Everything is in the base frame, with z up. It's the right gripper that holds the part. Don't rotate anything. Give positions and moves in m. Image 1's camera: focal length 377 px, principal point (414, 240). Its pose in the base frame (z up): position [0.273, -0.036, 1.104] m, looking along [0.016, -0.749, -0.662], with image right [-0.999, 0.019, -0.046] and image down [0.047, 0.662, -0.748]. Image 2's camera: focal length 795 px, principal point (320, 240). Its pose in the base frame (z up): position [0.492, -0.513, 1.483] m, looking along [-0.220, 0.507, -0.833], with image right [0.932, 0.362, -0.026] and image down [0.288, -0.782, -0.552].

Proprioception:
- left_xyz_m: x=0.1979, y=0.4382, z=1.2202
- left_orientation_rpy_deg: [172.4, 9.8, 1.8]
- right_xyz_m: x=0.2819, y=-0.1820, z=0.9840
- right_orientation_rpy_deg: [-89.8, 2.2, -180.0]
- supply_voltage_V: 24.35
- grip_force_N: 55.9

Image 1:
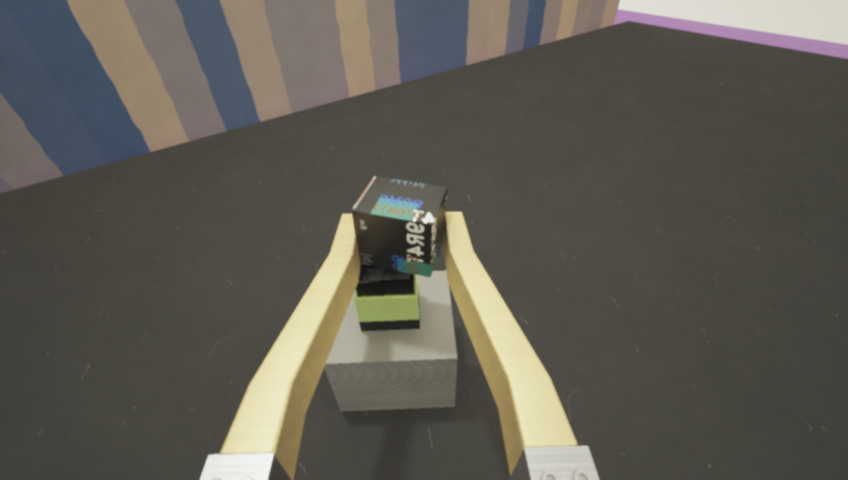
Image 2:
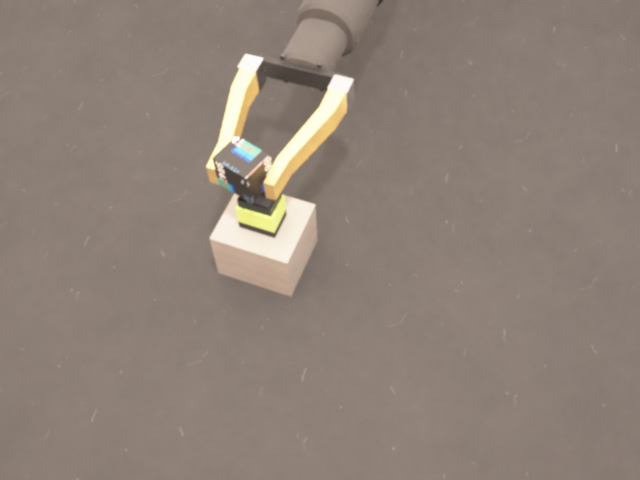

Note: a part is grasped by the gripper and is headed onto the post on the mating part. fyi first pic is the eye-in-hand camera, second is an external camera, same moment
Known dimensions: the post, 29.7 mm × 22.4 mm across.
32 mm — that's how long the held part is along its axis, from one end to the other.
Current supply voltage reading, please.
24.35 V
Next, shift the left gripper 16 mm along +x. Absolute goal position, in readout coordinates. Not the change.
x=0.2139, y=0.4382, z=1.2202
